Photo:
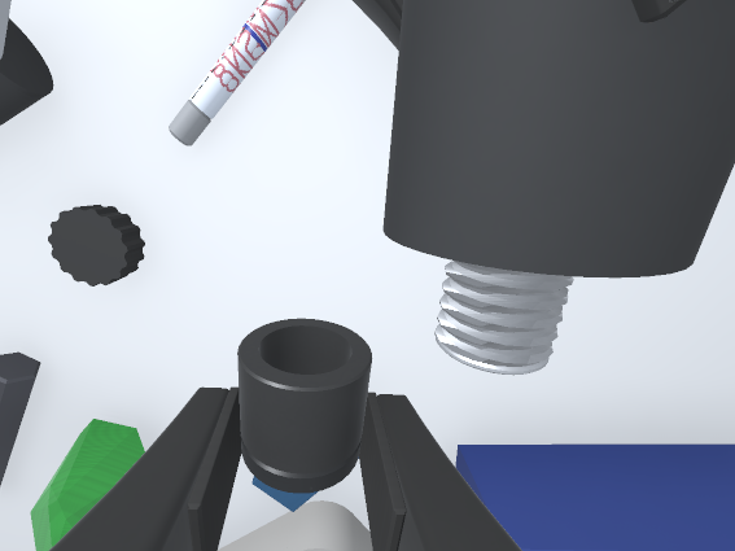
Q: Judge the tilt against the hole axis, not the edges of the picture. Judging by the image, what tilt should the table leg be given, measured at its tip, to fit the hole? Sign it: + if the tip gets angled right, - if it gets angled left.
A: -3°
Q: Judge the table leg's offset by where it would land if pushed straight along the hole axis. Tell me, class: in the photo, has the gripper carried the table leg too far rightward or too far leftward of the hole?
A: It has carried it too far rightward.
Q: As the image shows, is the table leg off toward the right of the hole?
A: Yes
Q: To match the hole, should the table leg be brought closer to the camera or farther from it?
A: Farther
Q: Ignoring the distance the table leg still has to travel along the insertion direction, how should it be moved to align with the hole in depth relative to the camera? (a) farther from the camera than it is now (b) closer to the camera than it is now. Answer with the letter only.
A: a
